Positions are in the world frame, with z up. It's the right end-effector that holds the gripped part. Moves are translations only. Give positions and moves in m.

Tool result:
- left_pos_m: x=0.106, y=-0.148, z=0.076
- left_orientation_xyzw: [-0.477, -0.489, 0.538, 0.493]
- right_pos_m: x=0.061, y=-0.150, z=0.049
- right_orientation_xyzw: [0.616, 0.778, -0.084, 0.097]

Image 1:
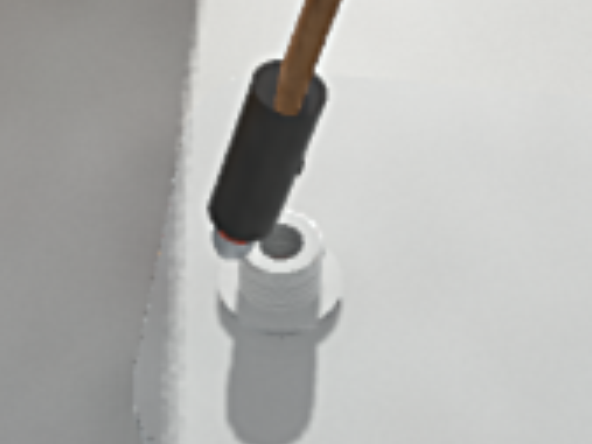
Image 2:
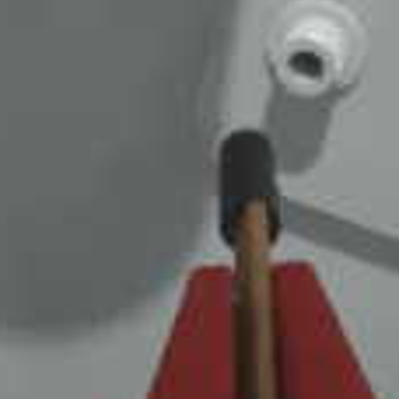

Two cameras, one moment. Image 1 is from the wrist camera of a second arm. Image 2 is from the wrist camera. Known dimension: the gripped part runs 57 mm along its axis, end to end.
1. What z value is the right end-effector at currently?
0.049
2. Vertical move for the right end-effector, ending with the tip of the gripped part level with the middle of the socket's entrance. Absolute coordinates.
x=0.061, y=-0.150, z=0.042
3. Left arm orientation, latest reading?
[-0.477, -0.489, 0.538, 0.493]
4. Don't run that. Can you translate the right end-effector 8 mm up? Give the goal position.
x=0.061, y=-0.150, z=0.057
